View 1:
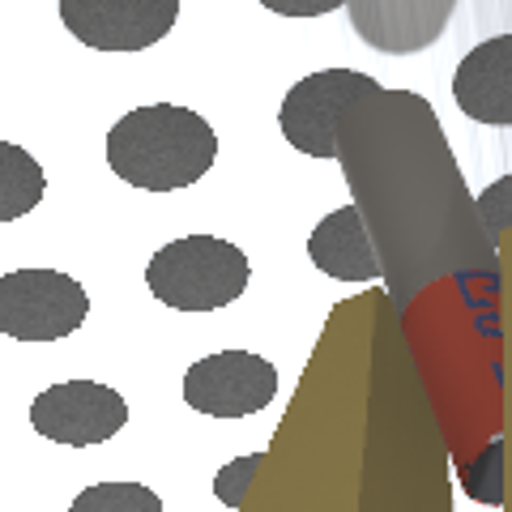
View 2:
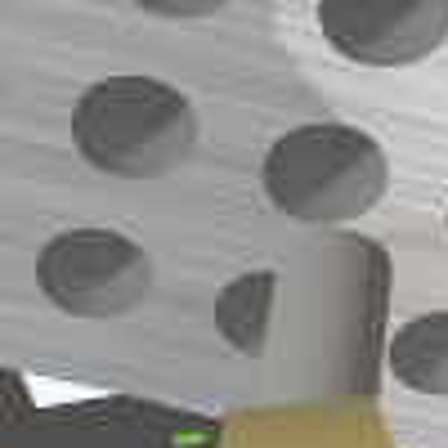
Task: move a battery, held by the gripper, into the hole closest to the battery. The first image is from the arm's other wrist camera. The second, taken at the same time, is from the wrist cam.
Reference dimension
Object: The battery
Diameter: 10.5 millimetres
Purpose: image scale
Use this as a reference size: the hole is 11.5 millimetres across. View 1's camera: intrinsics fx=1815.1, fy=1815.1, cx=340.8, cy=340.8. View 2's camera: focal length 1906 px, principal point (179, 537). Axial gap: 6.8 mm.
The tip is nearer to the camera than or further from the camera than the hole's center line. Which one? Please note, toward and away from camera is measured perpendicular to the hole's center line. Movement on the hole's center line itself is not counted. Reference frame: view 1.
nearer

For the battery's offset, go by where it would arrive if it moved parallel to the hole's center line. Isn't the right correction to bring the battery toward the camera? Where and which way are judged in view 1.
No

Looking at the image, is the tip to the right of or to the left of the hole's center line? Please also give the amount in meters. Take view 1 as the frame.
0.0045 m right

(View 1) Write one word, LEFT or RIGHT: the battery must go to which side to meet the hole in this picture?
LEFT
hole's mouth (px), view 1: (334, 114)
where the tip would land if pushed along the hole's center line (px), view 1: (374, 87)

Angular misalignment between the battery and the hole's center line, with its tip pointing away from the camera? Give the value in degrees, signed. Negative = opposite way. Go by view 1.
-3.1

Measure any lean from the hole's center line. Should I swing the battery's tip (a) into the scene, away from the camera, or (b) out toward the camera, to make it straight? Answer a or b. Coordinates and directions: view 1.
a
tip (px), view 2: (335, 264)
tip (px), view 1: (383, 129)
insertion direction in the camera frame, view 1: [-0.11, -0.70, 0.70]
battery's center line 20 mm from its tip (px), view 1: (440, 268)
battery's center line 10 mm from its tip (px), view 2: (324, 348)
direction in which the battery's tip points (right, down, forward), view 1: [-0.24, -0.71, 0.66]
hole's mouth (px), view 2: (325, 174)
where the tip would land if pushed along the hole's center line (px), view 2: (336, 217)

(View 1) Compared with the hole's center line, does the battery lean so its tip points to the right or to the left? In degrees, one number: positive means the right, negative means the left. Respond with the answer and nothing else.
-7.3

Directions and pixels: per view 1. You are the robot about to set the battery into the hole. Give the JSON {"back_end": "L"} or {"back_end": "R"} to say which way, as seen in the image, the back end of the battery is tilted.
{"back_end": "R"}
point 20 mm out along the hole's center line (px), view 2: (322, 322)
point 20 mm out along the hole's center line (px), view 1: (358, 246)

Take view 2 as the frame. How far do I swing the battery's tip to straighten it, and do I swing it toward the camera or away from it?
6.2°, away from the camera

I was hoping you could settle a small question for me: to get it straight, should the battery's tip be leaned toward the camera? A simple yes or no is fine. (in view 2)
No

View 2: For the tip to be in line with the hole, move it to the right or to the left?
left

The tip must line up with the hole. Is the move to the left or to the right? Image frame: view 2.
left
